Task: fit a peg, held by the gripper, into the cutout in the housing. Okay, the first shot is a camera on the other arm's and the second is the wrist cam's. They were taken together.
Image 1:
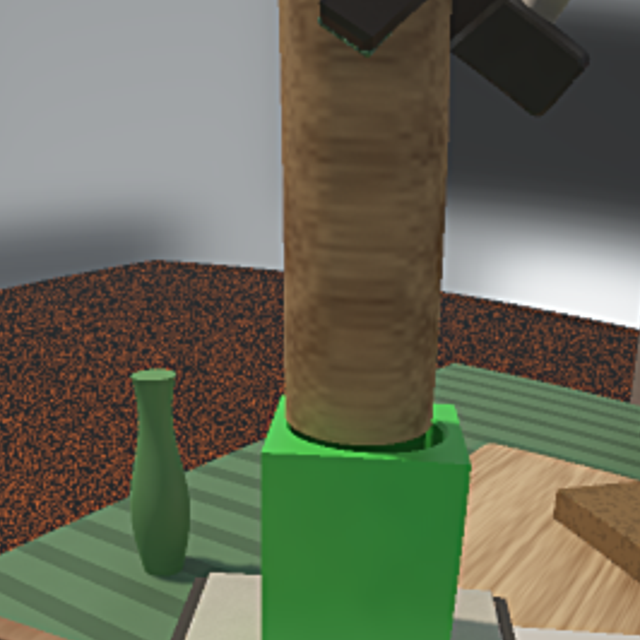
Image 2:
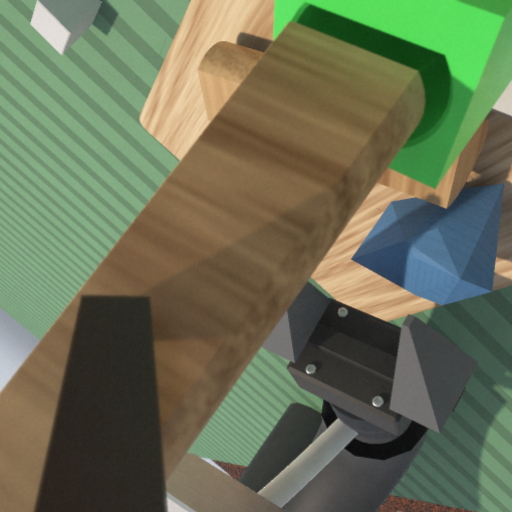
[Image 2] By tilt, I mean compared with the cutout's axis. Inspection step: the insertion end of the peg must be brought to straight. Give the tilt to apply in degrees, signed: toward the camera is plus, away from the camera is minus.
-5°
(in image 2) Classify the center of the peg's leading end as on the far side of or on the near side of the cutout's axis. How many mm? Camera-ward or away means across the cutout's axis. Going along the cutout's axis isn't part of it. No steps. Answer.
Far side, 1.1 mm
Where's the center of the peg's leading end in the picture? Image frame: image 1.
(358, 414)
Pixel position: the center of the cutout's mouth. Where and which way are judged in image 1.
(367, 425)
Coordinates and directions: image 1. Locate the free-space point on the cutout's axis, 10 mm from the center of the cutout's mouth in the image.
(369, 385)
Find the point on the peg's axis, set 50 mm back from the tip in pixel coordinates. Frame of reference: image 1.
(364, 205)
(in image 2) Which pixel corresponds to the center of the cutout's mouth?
(363, 76)
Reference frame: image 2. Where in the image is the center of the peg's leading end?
(347, 81)
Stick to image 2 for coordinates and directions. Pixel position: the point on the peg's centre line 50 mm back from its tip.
(213, 262)
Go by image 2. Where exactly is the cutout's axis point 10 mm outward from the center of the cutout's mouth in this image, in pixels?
(338, 107)
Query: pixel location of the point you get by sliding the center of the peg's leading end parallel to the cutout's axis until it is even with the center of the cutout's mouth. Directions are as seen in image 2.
(354, 73)
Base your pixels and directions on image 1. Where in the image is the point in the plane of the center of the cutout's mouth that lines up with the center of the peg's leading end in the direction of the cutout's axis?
(358, 425)
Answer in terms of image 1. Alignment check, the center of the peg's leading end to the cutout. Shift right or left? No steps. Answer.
Right
